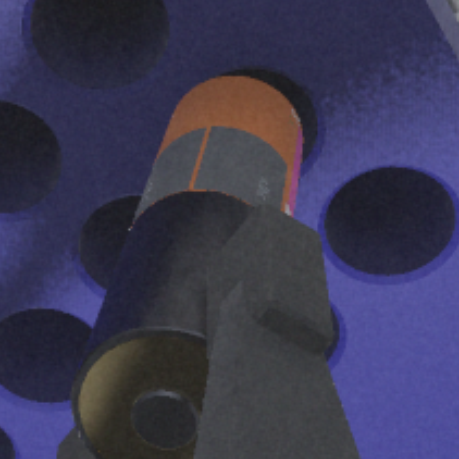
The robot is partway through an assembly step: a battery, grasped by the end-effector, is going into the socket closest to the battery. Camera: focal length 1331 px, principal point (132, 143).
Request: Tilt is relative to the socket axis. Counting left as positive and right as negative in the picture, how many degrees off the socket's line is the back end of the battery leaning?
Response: 6°
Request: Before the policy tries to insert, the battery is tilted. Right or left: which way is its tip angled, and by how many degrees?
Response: Right, 6 degrees
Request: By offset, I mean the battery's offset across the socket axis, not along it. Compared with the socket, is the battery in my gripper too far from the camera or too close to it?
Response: It's too close to the camera.
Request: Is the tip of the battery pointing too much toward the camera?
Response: No
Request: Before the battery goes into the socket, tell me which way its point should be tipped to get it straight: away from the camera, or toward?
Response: Toward
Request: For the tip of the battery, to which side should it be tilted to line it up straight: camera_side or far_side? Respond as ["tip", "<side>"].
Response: ["tip", "camera_side"]
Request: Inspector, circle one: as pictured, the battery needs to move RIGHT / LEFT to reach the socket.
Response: Right
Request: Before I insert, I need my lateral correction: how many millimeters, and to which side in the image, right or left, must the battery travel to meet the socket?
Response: 2.0 mm, right
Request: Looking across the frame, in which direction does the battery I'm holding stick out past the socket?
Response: To the left.
